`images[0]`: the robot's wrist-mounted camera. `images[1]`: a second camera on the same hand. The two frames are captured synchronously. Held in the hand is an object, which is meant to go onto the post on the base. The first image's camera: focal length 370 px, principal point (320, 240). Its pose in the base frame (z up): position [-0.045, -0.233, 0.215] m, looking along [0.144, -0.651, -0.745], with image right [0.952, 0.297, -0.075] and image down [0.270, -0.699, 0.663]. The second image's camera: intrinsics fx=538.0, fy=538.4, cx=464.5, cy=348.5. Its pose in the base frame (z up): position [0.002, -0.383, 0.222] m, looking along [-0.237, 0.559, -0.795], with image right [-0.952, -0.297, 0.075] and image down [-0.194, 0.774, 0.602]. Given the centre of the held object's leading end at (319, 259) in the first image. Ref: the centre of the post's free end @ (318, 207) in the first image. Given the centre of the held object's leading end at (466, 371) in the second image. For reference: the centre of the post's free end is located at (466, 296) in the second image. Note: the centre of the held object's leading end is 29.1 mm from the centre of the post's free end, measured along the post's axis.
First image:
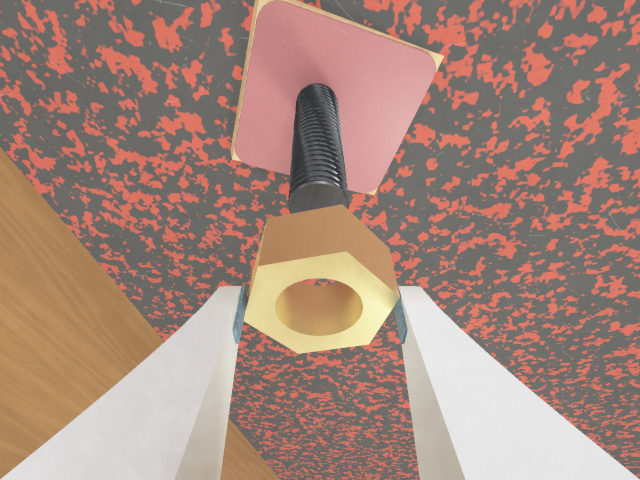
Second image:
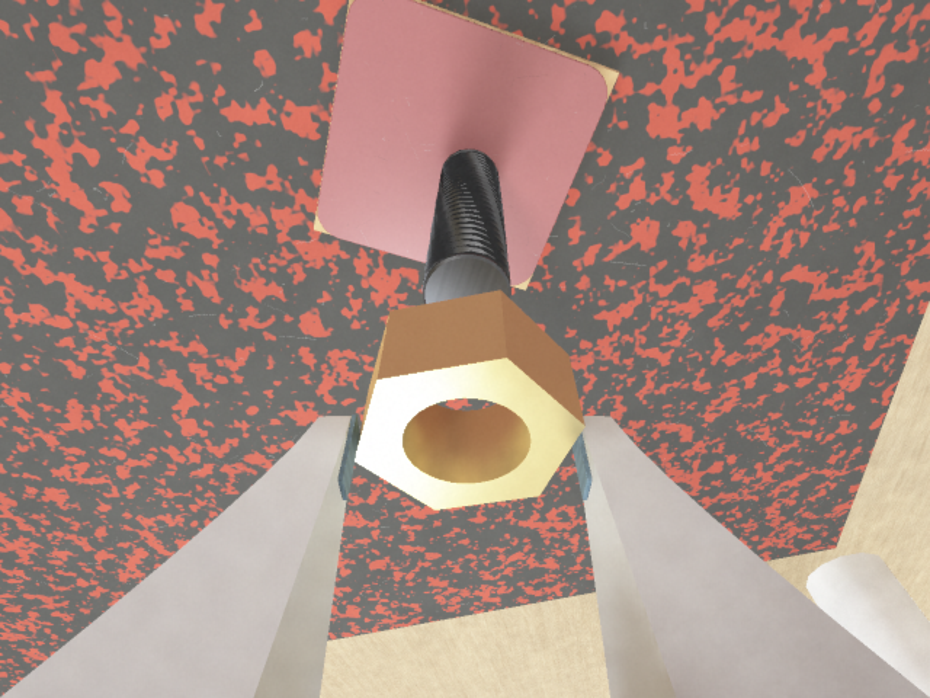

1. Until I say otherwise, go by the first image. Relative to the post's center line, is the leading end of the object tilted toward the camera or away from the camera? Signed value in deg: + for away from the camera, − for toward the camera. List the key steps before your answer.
If it were straight, the object would be seen about 46° from end-on
It's seen about 42° from end-on
Its back end leans 46 - 42 = 4° toward the camera, so its leading end points away from the camera
Final answer: 4
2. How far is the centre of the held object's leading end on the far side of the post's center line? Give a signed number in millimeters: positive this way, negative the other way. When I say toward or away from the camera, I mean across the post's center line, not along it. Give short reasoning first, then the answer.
The first image: leading end at (319, 259), post at (318, 207)
The second image: leading end at (466, 371), post at (466, 296)
Let g be the gap along the axis, d the offset away from the first image's camera, and s the offset to the right in the first image
s ≈ -0.2 mm
In the first image it looks 16.5 mm out along the axis: 0.62 g + 0.79 d = 16.5
In the second image it looks 16.3 mm out along the axis: 0.5 g - 0.87 d + 0.03 s = 16.3
Solving: g = 29.1 mm, d = -2.0 mm
Final answer: -2.0
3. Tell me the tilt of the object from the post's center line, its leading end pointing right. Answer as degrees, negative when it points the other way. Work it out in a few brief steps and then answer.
Leading end at (319, 259)
20 mm back along its center line: (319, 308)
If it were straight, that would be at (320, 311)
The difference has a component of 1.0 px left
At about 3.6 px/mm, that's 1.0 / 3.6 = 0.3 mm
Its back end leans asin(0.3 / 20) = 1° that way, so its leading end points right
Final answer: 1
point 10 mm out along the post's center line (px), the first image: (319, 224)
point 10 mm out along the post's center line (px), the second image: (466, 316)
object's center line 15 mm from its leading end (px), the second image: (466, 422)
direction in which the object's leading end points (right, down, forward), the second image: [0.00, -0.63, 0.77]
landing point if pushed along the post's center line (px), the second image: (467, 302)
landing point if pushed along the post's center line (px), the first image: (318, 203)
